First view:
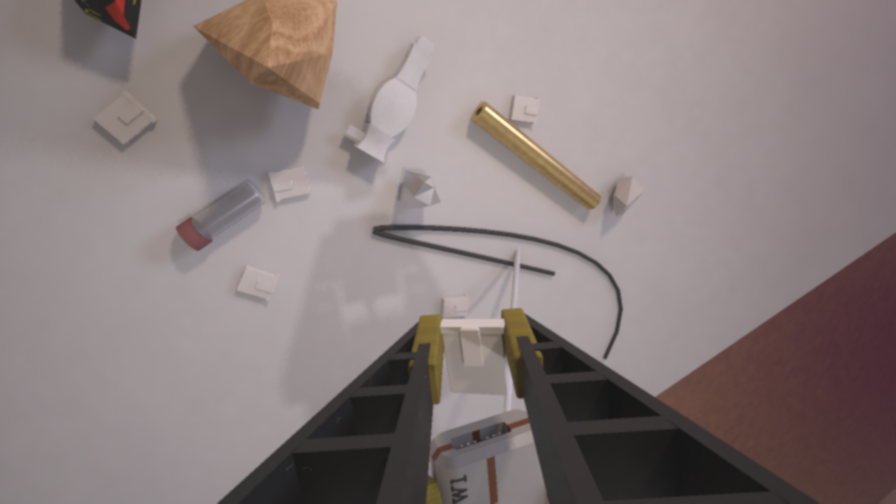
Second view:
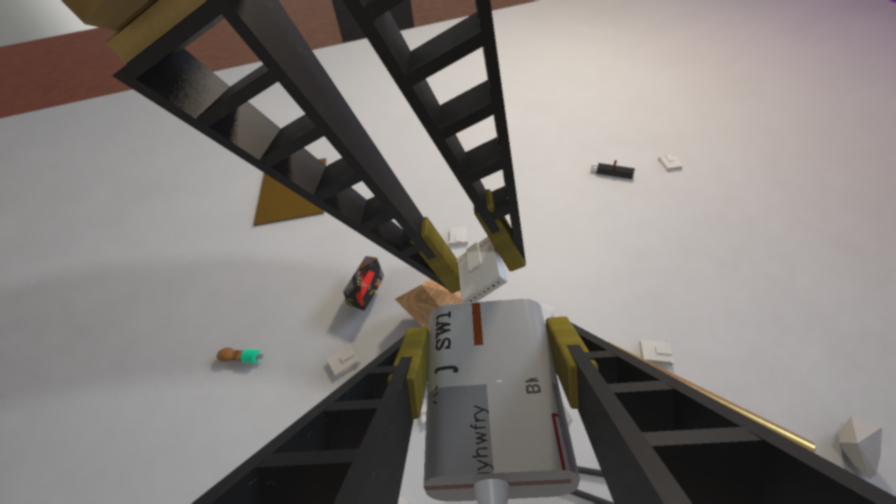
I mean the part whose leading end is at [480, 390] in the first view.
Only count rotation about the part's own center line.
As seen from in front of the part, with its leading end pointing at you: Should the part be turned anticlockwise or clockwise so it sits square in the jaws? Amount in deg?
15° clockwise
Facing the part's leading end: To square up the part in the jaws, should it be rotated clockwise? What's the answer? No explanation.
Yes
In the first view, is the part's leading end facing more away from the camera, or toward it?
Away
